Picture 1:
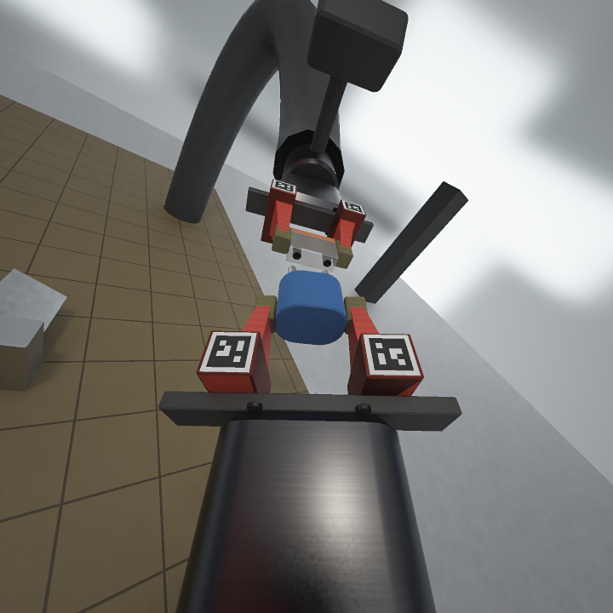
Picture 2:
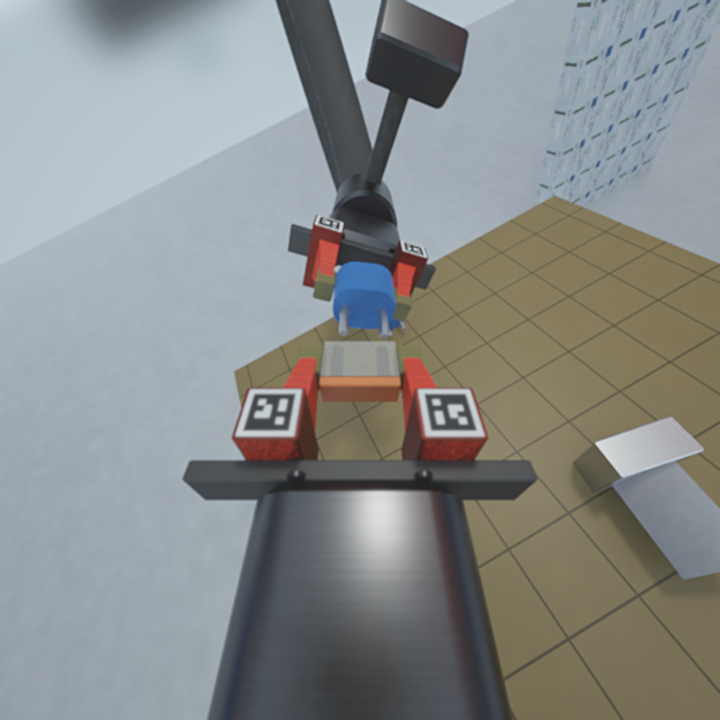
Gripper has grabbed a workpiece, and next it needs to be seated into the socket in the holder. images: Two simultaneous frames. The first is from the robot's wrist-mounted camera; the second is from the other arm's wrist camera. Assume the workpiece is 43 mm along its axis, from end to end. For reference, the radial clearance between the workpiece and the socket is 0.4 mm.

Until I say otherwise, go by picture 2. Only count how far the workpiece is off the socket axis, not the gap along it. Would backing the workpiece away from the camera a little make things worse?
Yes
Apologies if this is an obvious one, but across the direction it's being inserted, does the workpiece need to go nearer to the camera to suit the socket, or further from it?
nearer
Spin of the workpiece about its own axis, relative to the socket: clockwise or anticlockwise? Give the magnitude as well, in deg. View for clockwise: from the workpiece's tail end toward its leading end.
Anticlockwise, 7 degrees
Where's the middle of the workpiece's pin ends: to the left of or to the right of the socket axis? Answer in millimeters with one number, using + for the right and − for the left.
2.0
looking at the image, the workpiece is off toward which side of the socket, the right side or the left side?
the right side
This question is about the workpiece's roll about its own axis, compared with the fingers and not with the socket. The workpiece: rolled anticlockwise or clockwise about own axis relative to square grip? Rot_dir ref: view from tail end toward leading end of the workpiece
Clockwise
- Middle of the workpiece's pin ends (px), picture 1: (308, 270)
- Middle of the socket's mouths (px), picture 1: (312, 259)
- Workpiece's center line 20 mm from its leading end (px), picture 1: (309, 292)
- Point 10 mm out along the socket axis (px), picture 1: (312, 269)
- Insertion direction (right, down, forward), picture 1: [-0.01, -0.68, 0.73]
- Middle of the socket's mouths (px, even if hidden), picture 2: (359, 349)
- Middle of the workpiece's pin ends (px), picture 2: (364, 334)
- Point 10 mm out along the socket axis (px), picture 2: (359, 334)
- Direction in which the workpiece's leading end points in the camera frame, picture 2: [0.00, 0.73, -0.69]
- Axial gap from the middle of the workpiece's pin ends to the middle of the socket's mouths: 10.5 mm
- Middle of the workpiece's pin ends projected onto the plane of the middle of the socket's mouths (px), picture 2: (364, 351)
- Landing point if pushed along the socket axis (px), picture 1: (308, 260)
